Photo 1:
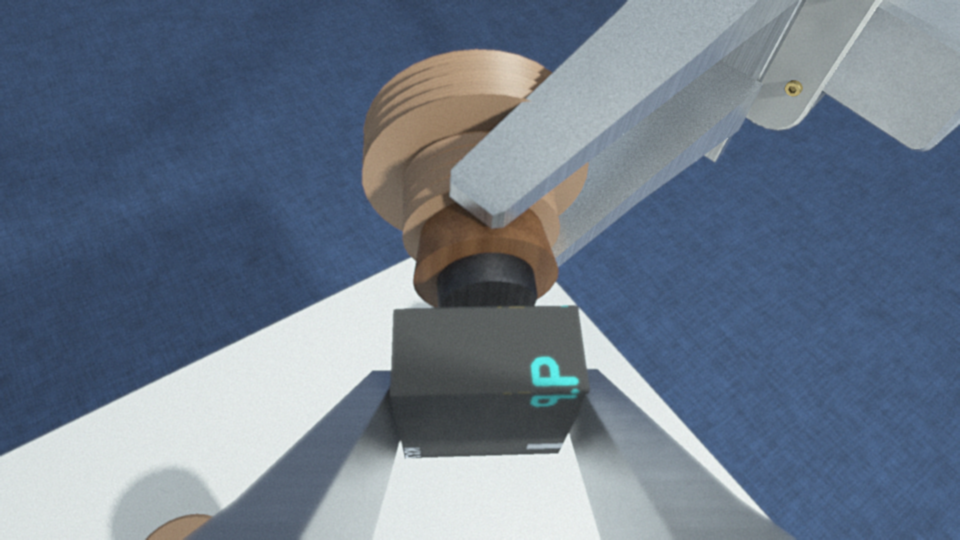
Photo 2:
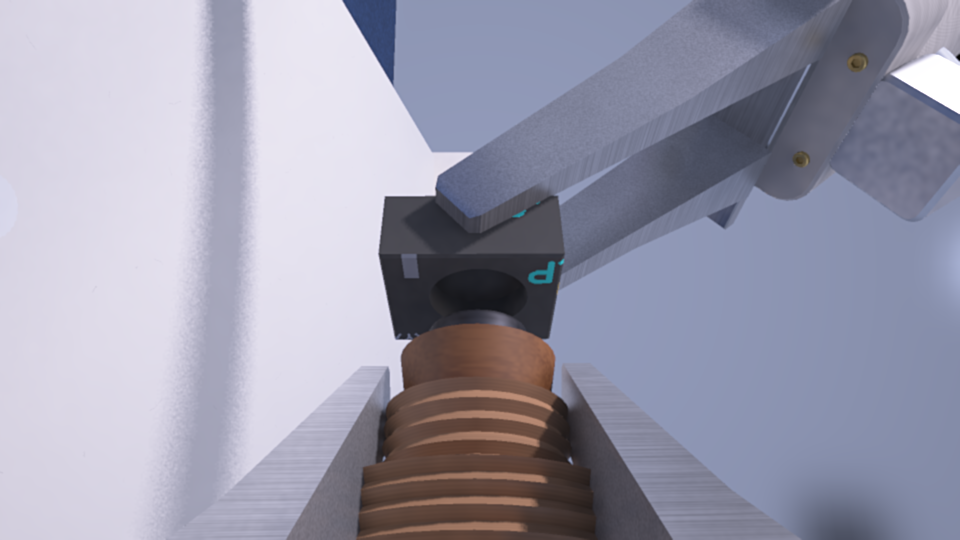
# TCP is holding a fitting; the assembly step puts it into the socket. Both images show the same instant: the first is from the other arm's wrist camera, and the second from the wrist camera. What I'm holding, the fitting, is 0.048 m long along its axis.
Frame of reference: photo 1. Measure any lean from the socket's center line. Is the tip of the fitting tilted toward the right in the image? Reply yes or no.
yes
